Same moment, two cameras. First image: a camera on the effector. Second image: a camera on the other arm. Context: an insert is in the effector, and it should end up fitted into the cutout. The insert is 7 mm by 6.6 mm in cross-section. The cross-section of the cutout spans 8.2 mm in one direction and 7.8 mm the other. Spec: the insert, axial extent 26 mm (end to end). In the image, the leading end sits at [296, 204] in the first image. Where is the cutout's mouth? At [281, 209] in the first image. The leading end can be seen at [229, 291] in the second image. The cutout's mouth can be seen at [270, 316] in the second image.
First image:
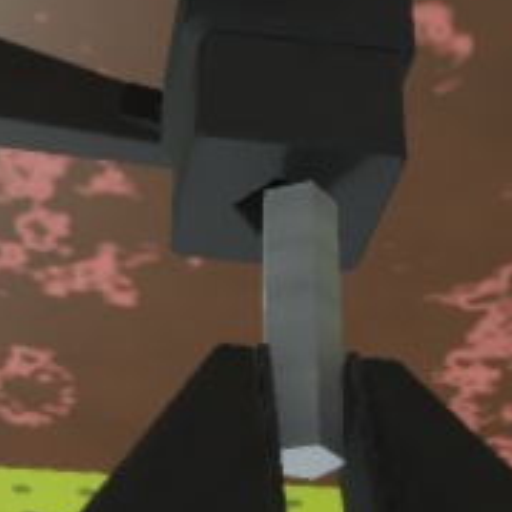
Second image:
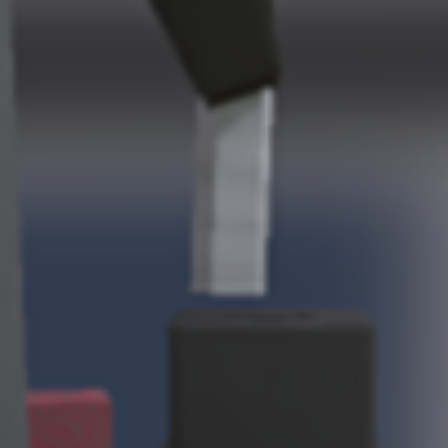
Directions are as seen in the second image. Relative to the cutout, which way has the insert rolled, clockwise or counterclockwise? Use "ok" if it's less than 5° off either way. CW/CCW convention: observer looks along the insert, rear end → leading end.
Clockwise
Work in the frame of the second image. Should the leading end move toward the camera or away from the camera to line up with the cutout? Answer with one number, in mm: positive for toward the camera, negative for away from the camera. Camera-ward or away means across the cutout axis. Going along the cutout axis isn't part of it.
0.5
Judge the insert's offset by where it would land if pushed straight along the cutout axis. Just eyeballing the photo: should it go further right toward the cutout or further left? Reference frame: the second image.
It should go further right.
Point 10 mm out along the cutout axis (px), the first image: [282, 296]
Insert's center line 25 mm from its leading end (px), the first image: [302, 452]
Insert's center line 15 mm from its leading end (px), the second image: [235, 129]
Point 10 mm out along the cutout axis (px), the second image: [270, 208]
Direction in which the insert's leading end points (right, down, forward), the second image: [-0.04, 0.98, 0.19]
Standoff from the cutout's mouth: 2.3 mm
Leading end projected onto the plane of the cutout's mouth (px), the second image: [229, 316]
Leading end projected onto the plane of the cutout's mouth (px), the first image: [295, 184]
